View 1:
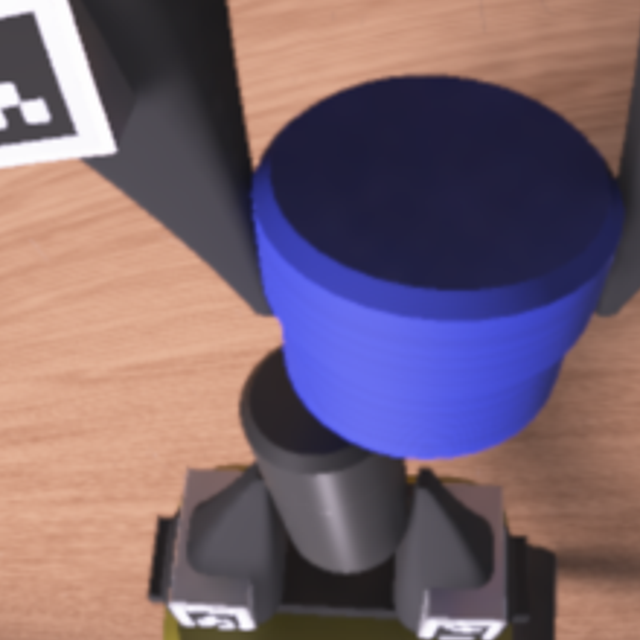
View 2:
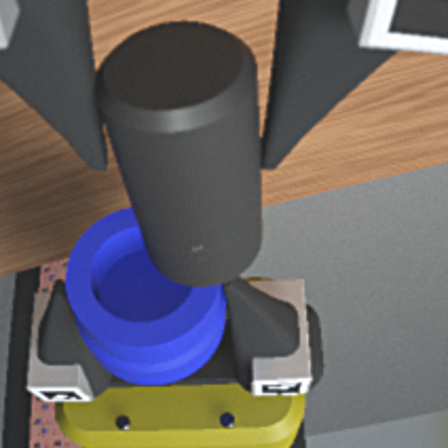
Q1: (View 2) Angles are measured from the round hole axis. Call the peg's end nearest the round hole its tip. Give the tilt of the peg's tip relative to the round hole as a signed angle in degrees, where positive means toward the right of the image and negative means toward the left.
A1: +4°
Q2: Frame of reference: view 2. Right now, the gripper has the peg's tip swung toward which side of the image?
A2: Right
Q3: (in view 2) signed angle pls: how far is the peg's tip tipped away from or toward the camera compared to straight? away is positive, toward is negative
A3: -5°
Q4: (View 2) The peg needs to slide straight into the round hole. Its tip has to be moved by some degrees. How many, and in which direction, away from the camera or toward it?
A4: 5 degrees, away from the camera.
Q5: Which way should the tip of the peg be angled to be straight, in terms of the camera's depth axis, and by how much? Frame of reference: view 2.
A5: Away from the camera, 5°
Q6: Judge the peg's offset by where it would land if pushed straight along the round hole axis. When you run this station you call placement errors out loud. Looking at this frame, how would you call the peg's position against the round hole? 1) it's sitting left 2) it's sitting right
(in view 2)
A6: 2
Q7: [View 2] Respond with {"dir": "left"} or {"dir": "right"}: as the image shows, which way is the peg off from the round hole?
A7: {"dir": "right"}
